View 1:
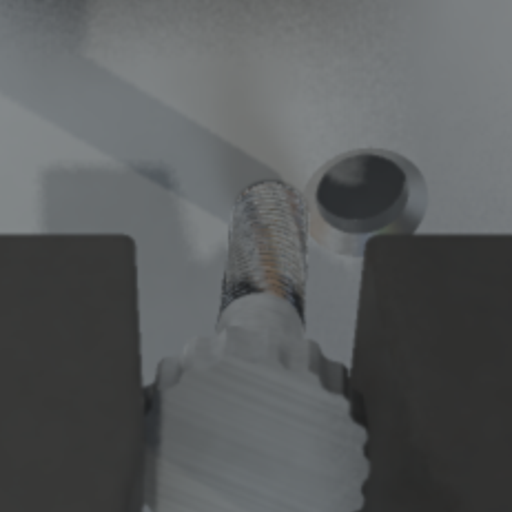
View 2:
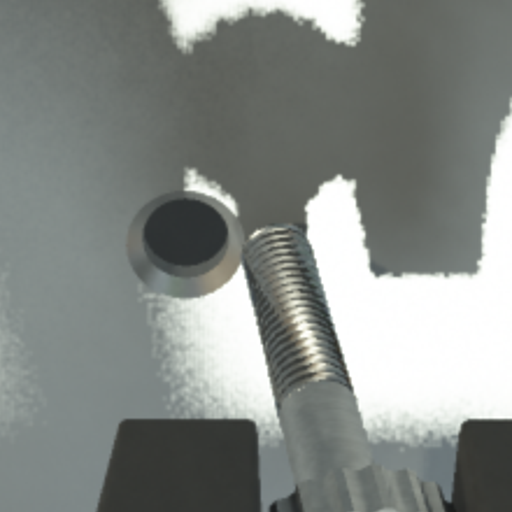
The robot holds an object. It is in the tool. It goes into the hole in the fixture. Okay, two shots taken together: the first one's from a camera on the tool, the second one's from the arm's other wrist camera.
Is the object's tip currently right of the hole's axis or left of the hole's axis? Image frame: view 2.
Right
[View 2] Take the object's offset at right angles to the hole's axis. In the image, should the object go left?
Yes
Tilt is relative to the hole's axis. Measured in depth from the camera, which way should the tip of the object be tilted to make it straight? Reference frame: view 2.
Away from the camera
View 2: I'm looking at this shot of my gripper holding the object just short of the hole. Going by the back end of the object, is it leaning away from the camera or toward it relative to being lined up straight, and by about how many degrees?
Away from the camera, 9°
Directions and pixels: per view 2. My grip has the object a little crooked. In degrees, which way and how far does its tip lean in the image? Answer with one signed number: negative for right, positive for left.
7°
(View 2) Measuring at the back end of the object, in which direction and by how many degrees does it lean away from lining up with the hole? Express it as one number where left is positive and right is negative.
-7°
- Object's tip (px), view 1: (270, 217)
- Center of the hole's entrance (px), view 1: (364, 203)
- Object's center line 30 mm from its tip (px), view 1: (253, 406)
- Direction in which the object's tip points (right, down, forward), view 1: [0.13, -0.49, 0.86]
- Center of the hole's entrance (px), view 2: (185, 245)
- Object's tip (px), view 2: (276, 252)
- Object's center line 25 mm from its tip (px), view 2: (331, 461)
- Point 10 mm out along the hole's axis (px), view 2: (185, 305)
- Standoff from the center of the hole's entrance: 1.6 mm
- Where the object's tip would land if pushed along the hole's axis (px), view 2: (275, 242)
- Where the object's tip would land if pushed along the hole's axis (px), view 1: (268, 206)
